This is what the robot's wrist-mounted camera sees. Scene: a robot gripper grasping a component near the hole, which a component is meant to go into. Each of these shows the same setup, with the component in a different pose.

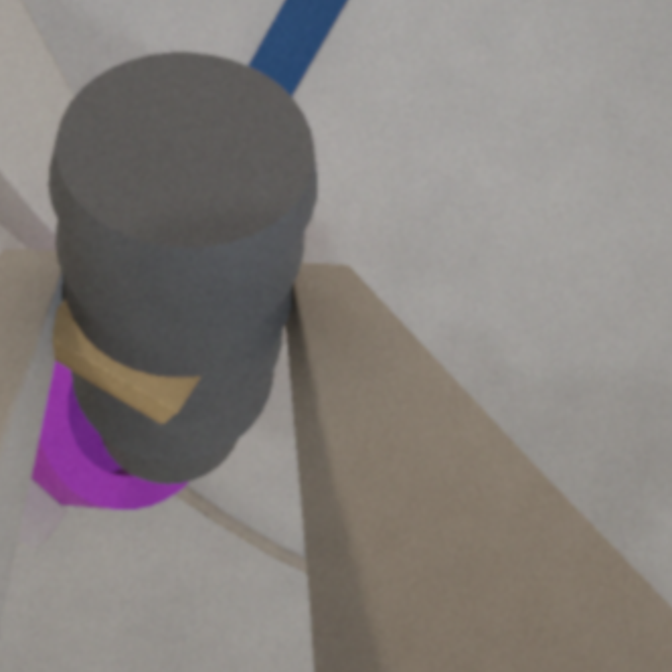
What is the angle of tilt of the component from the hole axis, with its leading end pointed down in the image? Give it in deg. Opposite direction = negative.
24

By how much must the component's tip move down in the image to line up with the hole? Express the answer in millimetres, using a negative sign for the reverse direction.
-2

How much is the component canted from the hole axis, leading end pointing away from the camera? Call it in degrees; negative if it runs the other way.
21

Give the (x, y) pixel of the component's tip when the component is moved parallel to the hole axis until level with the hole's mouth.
(131, 418)

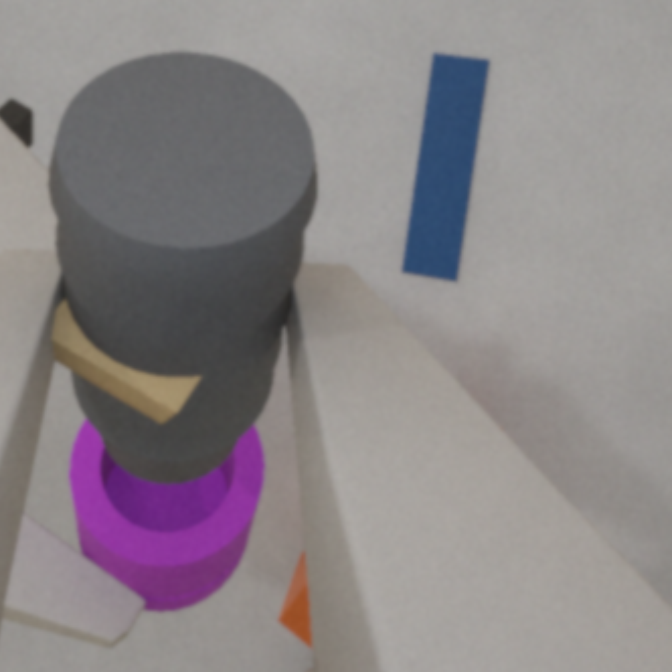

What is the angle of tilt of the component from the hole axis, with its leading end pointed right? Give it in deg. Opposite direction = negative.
0

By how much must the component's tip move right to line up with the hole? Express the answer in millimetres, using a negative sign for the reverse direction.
0

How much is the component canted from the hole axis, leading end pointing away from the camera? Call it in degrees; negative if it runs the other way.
0

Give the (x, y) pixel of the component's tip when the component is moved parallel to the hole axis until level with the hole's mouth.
(168, 462)

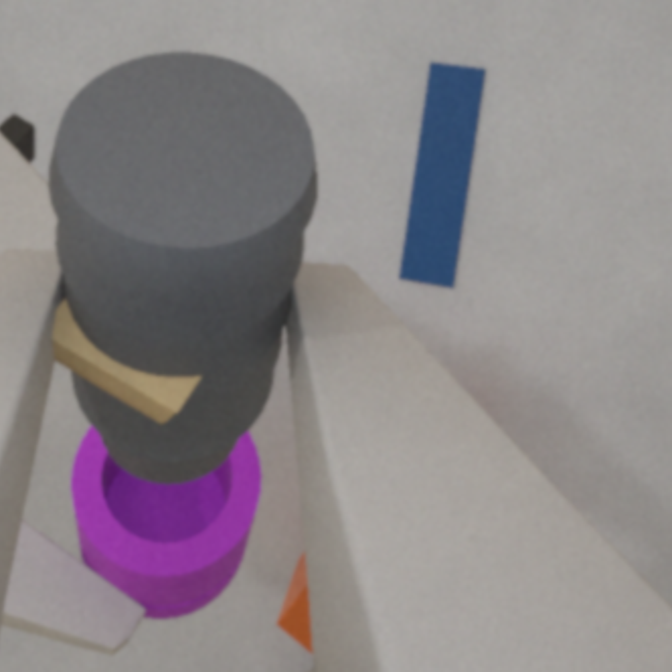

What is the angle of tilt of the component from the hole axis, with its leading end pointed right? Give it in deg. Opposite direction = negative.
0

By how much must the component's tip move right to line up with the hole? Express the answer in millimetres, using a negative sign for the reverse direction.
0

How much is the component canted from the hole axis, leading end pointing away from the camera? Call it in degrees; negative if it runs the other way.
0

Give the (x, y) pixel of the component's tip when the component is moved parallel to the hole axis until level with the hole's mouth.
(167, 474)

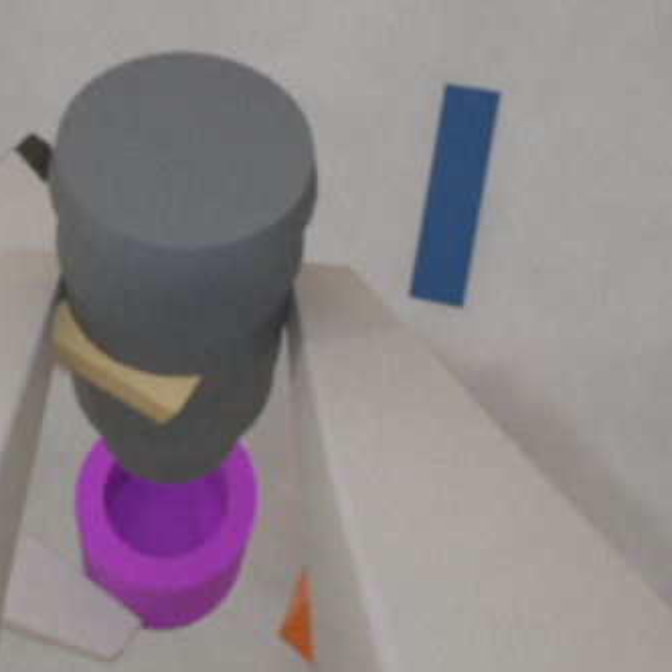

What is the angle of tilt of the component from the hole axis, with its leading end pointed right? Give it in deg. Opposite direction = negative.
0

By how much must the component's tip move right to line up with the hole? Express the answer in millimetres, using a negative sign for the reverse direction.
0

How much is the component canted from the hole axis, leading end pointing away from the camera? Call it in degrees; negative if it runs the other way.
0

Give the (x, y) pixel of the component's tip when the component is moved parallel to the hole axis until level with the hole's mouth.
(166, 492)

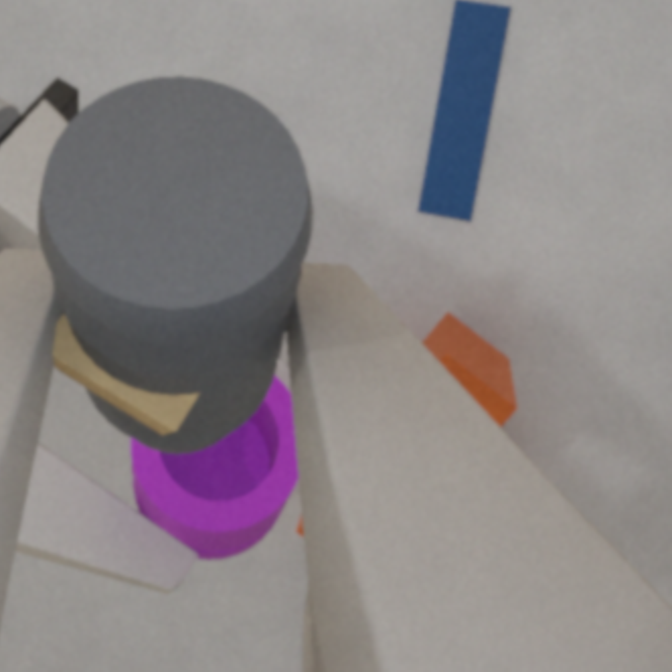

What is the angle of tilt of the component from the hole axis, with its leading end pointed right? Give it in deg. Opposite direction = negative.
1

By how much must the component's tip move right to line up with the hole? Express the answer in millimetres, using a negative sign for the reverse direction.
7

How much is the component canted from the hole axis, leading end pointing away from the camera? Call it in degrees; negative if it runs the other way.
3

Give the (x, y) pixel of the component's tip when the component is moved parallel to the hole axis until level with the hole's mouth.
(175, 441)

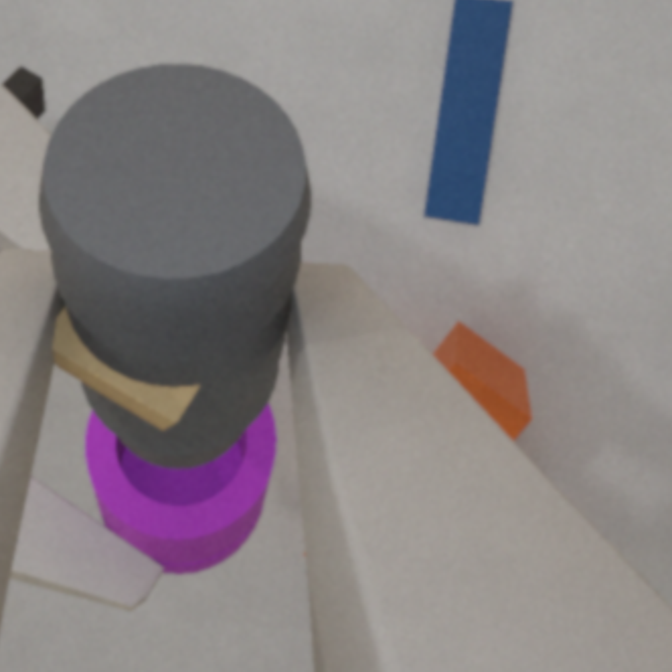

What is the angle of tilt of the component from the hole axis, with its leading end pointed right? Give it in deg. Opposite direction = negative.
0

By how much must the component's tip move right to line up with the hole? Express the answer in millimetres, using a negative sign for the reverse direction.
0

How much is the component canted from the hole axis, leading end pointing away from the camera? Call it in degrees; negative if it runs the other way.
0

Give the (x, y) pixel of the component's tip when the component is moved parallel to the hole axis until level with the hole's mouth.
(181, 437)

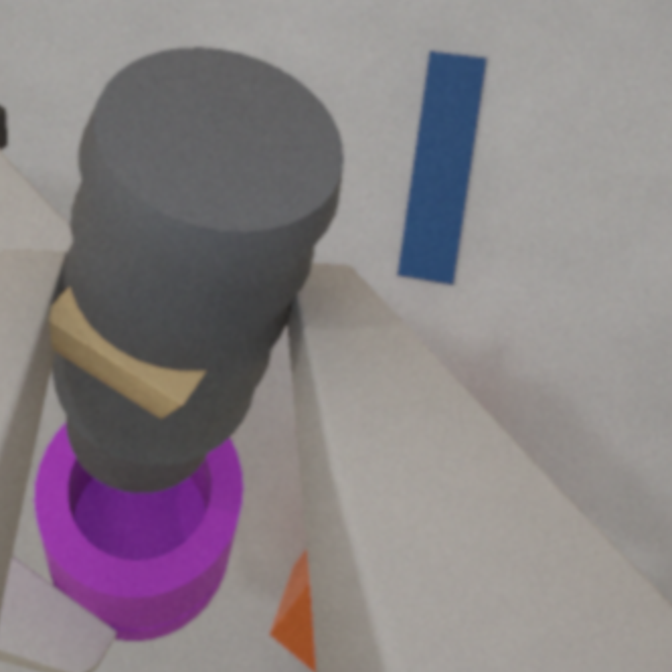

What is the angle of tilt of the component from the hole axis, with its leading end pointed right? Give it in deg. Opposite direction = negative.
-7

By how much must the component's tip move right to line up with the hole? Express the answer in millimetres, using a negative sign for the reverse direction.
0

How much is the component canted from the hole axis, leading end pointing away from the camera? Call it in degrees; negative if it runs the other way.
-3

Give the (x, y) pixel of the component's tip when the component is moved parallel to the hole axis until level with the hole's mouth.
(140, 456)

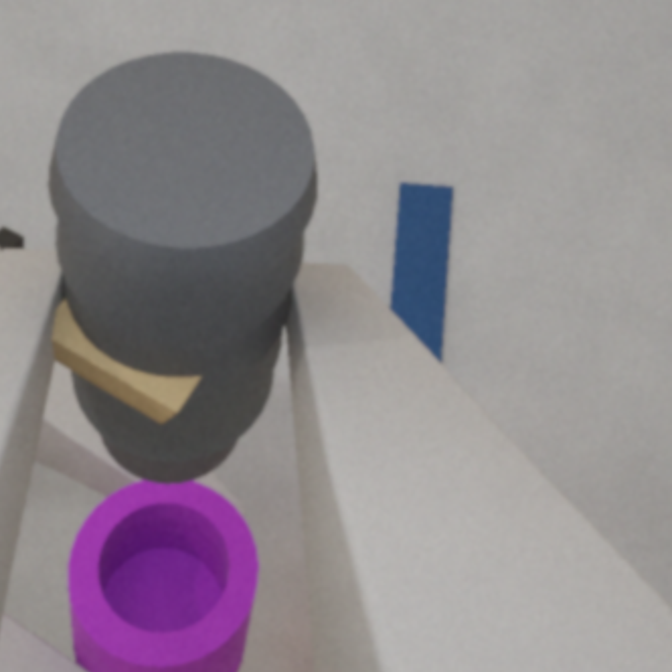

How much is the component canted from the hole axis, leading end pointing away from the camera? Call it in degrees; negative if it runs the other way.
10

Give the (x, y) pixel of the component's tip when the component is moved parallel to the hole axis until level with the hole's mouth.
(164, 532)
